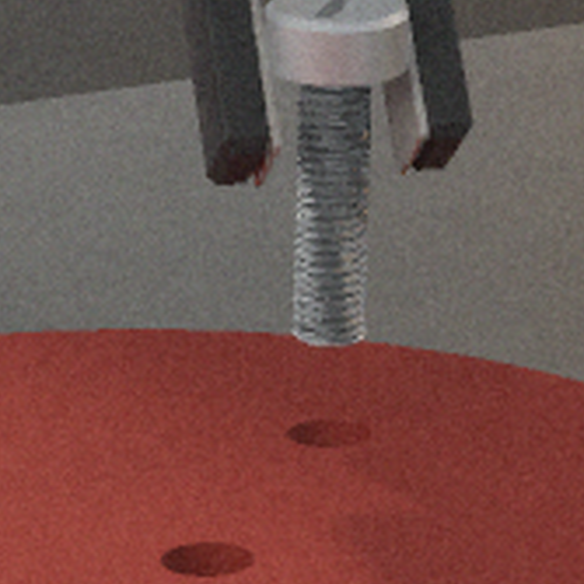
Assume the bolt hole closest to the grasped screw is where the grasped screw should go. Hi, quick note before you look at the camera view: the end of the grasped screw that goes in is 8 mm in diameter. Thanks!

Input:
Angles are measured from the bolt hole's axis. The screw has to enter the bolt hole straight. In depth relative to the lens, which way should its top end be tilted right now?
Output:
Away from the lens
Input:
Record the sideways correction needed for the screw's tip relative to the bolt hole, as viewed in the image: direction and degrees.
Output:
Right, 2°
